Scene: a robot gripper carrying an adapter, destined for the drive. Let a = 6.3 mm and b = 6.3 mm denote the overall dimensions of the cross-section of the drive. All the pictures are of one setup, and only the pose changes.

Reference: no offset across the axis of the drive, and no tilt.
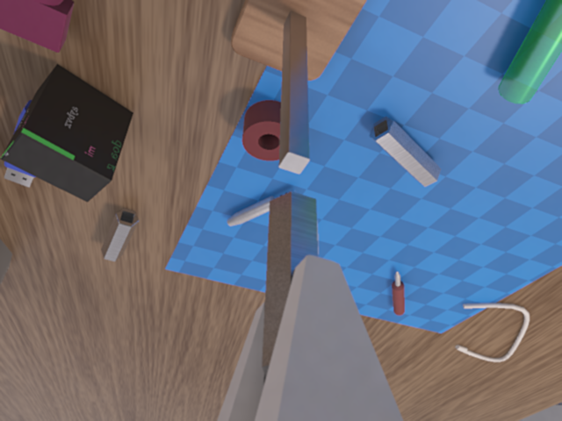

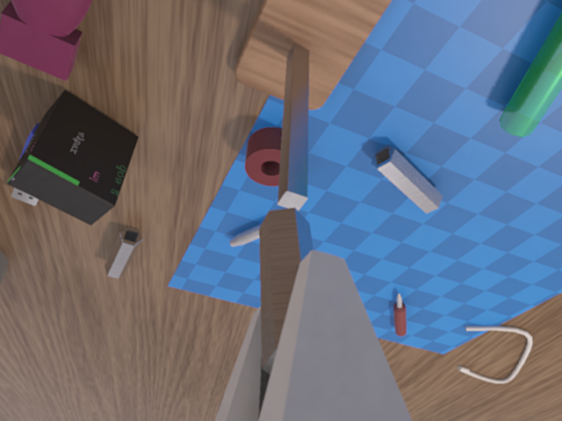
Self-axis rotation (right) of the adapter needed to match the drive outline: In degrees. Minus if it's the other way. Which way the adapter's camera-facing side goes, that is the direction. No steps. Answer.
31

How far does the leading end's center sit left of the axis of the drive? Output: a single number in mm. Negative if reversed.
1.9

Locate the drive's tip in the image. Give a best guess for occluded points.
(292, 201)

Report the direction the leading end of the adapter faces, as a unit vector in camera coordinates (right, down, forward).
[-0.05, -0.63, 0.78]
